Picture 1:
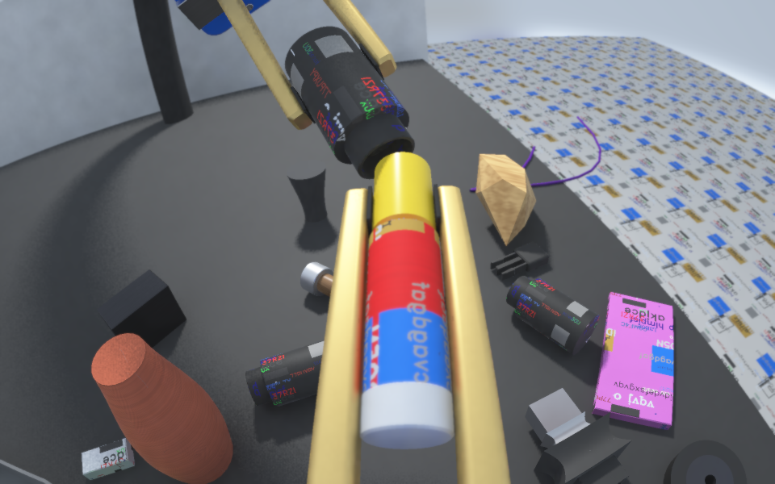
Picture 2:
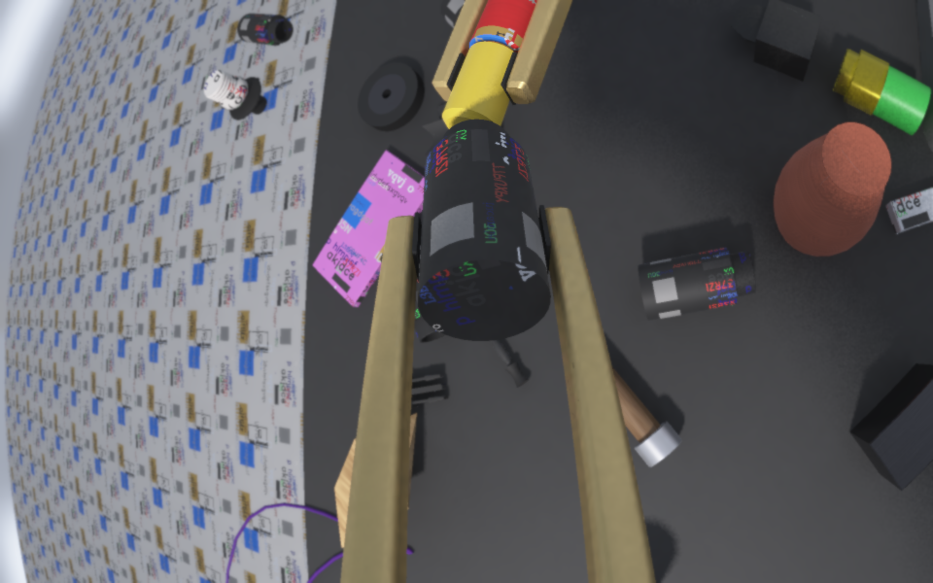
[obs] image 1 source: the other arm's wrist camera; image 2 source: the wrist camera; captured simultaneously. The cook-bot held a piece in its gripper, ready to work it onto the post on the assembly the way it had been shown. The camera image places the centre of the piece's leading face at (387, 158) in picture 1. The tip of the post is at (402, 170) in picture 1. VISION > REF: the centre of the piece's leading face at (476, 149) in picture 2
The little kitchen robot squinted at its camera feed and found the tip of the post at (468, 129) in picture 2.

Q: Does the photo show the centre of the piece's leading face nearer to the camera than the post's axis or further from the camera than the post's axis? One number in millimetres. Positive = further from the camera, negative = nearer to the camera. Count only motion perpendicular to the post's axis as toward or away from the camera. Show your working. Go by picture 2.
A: Picture 2: leading end at (476, 149), post at (468, 129)
Picture 1: leading end at (387, 158), post at (402, 170)
Let g be the gap along the axis, d the offset away from picture 2's camera, and s the offset to the right in picture 2
s ≈ 4.5 mm
In picture 2 it looks 5.0 mm out along the axis: 0.9 g + 0.44 d - 0.01 s = 5.0
In picture 1 it looks 4.2 mm out along the axis: 0.65 g - 0.63 d - 0.43 s = 4.2
Solving: g = 6.9 mm, d = -2.6 mm
=> -2.6
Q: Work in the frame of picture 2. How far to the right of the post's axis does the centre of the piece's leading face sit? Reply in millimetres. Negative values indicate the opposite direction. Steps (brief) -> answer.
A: Leading end at (476, 149), post at (468, 129)
Gap along the axis ≈ 6.9 mm
Pushed straight on, it lands at (482, 130)
Its miss has a component of 14.4 px to the right
Scale that way ≈ 3.16 px/mm
Offset = 14.4 / 3.16 = 4.6 mm
=> 4.6
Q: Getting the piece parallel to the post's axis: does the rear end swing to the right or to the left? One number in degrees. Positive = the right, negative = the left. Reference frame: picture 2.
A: -13
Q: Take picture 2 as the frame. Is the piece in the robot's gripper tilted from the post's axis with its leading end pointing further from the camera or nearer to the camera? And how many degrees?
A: 32° further
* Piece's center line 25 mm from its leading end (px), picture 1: (355, 110)
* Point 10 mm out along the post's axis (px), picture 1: (402, 152)
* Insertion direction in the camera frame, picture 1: [-0.01, 0.76, -0.65]
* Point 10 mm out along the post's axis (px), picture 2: (458, 156)
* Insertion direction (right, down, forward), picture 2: [0.31, -0.93, 0.17]
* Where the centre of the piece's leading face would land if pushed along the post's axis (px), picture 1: (387, 171)
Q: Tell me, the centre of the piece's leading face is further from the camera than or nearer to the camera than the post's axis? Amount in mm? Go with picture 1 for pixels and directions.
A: 0.5 mm further
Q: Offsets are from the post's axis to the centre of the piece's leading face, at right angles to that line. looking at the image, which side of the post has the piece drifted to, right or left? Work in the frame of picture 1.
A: left
